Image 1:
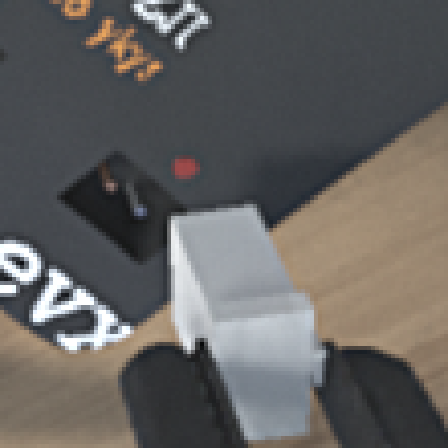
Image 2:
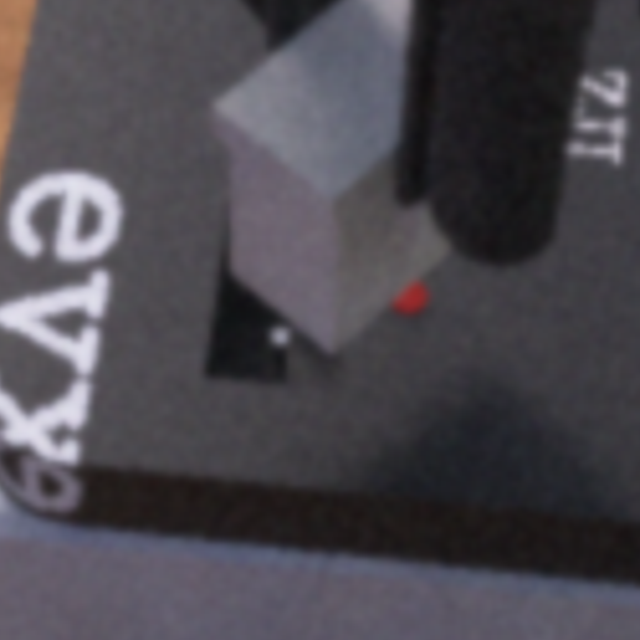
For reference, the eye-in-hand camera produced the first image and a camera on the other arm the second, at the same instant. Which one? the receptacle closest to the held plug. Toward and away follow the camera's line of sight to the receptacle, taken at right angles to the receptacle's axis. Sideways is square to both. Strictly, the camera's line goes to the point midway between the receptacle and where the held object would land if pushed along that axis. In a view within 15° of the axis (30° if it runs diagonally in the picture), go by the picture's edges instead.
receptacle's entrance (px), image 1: (129, 208)
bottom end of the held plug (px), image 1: (211, 262)
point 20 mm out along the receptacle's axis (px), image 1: (185, 362)
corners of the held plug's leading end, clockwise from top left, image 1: (169, 215), (251, 203), (250, 307), (172, 317)
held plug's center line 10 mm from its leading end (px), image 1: (246, 342)
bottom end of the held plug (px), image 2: (362, 245)
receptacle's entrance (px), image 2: (285, 287)
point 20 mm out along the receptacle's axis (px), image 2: (290, 49)
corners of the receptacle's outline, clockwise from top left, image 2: (231, 188), (364, 201), (342, 391), (203, 377)
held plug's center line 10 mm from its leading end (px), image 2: (370, 122)
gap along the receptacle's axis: 8.9 mm
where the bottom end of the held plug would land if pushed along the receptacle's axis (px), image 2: (356, 341)
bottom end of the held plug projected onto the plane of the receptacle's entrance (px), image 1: (184, 199)
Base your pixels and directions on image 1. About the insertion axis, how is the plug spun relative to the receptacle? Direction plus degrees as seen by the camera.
CW 38°
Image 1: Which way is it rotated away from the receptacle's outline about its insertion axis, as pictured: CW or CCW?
CW
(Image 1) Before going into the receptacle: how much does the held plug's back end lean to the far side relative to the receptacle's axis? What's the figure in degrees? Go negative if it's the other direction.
0
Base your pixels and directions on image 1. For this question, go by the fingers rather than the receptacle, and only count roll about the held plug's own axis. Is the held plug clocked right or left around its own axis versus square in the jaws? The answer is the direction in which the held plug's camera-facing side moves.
left
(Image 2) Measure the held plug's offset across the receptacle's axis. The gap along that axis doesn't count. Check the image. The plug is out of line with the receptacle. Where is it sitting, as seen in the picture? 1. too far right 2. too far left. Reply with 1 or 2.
1
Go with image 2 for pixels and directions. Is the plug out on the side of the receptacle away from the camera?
No
